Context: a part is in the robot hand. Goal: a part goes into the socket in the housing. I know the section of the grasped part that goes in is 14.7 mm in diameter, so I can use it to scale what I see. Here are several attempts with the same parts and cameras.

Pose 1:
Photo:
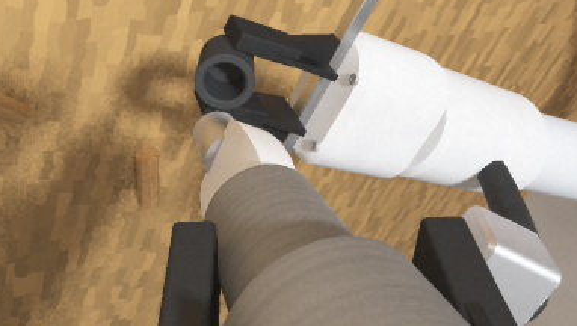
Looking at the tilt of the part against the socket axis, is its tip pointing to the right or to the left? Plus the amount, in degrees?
Left, 14 degrees
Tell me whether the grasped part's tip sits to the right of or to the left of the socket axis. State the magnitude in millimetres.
Left, 1.5 mm
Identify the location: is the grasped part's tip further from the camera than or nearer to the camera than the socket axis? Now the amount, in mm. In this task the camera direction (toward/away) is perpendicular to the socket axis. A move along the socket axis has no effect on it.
Further, 4.1 mm
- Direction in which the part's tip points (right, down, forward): [-0.24, -0.22, 0.94]

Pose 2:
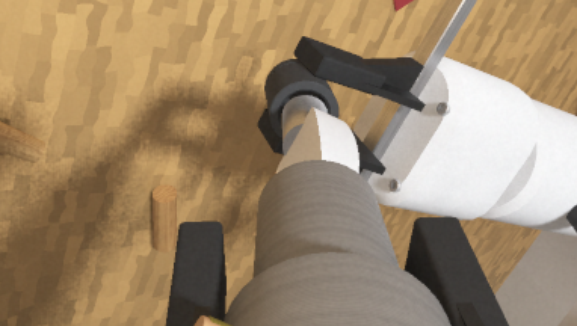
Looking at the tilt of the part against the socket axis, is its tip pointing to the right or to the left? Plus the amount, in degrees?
Right, 5 degrees
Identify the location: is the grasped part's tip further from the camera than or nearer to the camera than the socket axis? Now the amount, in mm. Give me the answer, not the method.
0.0 mm
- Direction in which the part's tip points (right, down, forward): [0.08, -0.30, 0.95]

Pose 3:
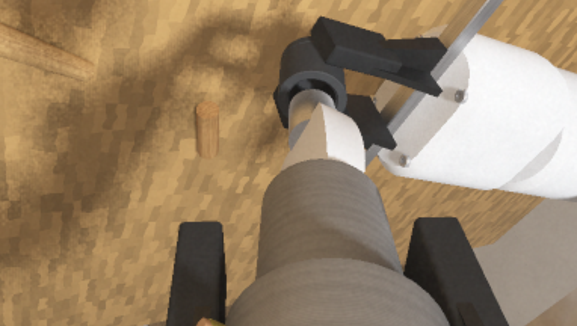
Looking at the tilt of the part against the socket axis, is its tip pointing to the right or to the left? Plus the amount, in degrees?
Left, 2 degrees
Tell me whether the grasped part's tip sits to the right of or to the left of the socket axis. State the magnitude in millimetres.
0.0 mm
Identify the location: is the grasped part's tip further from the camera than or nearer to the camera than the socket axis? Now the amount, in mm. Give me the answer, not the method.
0.0 mm
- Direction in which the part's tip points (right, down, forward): [0.10, -0.33, 0.94]

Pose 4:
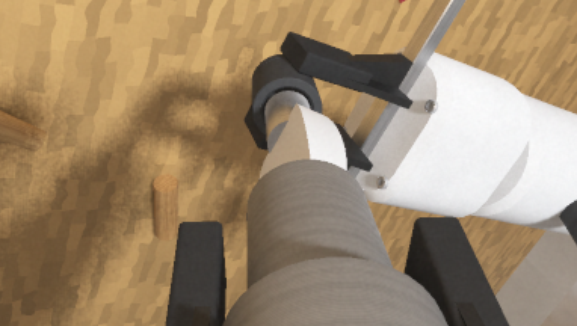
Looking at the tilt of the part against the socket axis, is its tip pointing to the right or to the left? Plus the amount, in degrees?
0 degrees
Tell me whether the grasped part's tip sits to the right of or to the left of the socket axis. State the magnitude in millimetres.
0.0 mm
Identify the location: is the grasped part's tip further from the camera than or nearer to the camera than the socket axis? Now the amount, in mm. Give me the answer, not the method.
0.0 mm
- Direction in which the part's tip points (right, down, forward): [0.02, -0.32, 0.95]

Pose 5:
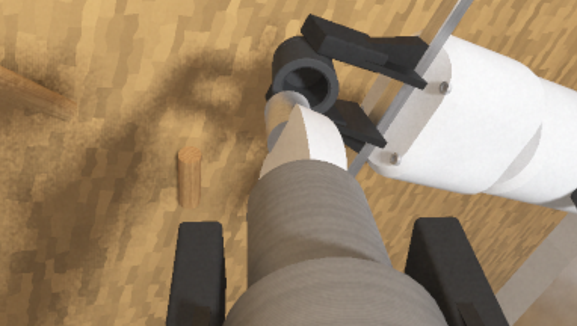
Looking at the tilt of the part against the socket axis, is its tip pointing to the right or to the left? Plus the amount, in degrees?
Left, 3 degrees
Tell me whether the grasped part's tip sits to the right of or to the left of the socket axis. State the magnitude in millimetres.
Left, 6.6 mm
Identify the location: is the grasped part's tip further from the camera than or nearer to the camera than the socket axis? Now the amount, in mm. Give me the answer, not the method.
Further, 1.4 mm
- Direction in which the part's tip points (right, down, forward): [0.02, -0.32, 0.95]

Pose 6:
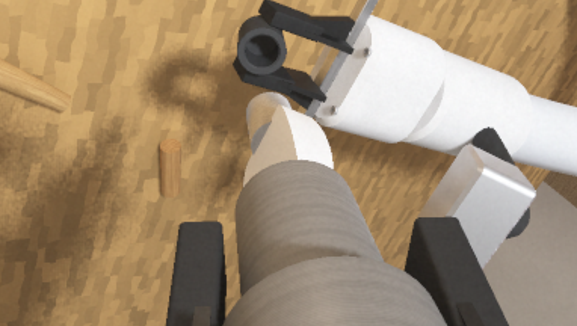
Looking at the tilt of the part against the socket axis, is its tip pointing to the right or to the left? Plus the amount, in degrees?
Left, 4 degrees
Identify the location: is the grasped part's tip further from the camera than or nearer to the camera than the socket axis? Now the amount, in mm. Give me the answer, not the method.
Nearer, 2.9 mm
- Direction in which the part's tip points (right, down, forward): [-0.05, -0.32, 0.95]

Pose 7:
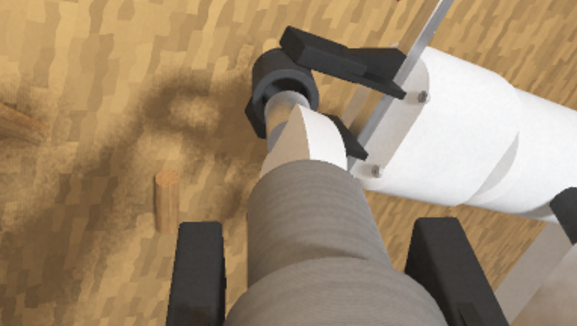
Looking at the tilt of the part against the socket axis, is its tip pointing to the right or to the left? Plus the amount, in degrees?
0 degrees
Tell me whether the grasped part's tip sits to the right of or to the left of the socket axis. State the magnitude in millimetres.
Left, 0.1 mm
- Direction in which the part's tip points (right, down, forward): [0.02, -0.32, 0.95]

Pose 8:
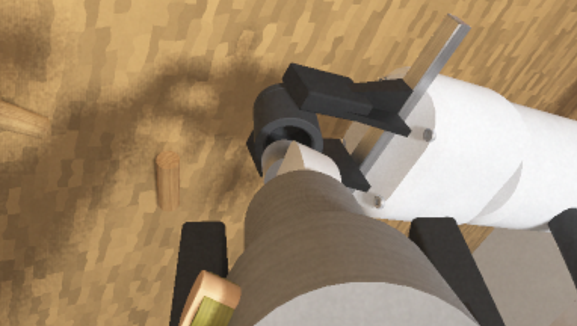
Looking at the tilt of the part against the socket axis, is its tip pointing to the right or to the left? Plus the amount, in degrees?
Left, 3 degrees
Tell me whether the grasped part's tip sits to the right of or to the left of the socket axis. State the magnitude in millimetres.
Left, 2.3 mm
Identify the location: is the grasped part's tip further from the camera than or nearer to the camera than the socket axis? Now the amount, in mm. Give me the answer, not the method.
Further, 3.3 mm
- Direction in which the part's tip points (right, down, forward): [0.01, -0.07, 1.00]
